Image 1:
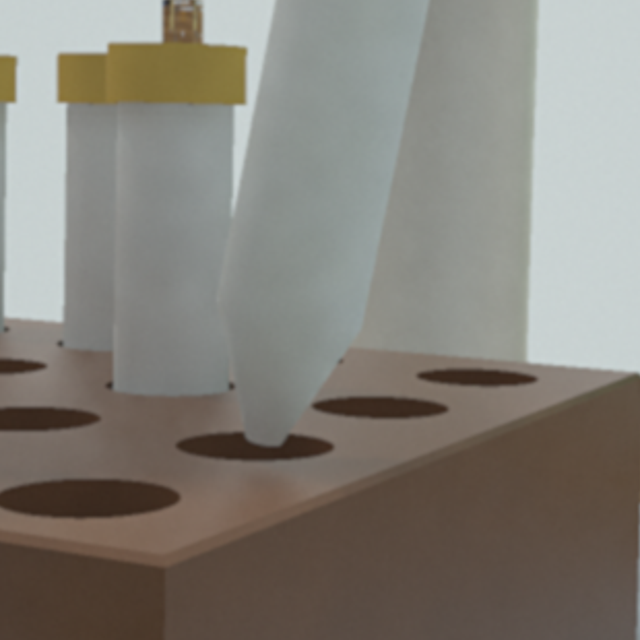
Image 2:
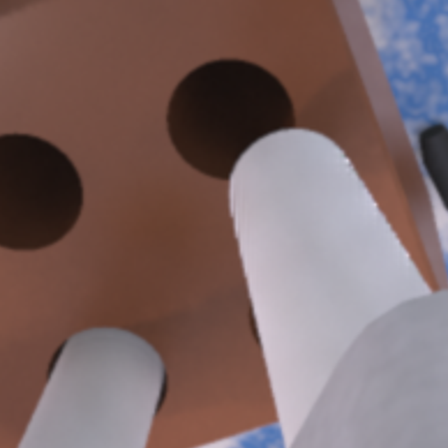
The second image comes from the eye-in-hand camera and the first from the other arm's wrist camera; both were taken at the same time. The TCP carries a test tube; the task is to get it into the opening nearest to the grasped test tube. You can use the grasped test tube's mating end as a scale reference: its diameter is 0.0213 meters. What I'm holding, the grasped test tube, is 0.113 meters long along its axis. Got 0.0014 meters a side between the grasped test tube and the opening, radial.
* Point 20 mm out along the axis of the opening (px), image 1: [258, 314]
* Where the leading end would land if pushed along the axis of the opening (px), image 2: [278, 150]
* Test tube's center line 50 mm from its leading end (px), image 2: [324, 267]
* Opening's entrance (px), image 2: [230, 120]

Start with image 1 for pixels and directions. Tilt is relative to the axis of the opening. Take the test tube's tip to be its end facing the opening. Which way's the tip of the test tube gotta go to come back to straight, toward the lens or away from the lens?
Toward

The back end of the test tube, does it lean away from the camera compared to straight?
No
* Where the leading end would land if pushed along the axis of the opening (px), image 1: [263, 459]
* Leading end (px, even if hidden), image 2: [277, 155]
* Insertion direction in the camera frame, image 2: [0.00, -0.23, 0.97]

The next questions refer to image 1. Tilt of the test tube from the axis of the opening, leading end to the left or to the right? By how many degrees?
Left, 10 deg

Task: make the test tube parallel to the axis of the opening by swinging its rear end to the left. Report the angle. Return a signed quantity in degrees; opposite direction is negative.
10

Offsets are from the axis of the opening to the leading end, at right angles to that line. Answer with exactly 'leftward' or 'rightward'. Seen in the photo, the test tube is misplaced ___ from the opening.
rightward

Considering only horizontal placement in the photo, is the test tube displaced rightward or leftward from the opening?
It's displaced rightward.
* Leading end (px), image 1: [263, 440]
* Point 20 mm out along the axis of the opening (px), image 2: [219, 161]
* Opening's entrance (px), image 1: [255, 445]

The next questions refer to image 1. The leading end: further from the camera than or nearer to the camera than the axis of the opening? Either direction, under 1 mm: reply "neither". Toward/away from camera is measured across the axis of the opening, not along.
Nearer
